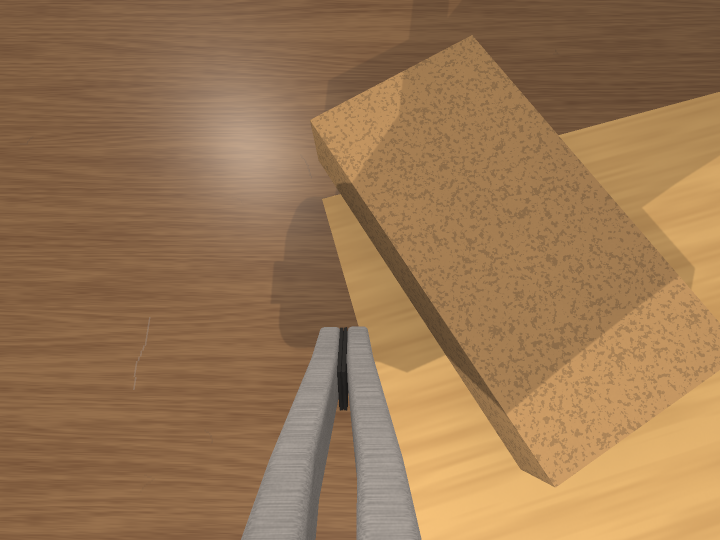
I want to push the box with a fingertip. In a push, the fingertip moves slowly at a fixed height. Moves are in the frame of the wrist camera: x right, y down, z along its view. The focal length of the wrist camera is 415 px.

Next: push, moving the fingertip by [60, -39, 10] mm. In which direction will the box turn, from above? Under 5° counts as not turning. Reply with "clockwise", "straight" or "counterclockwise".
straight

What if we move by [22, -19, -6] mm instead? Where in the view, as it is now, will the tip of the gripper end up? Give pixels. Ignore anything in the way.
[395, 303]

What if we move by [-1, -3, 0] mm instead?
[342, 339]

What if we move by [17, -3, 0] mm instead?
[383, 338]

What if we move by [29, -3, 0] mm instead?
[411, 338]

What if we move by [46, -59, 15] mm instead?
[440, 217]
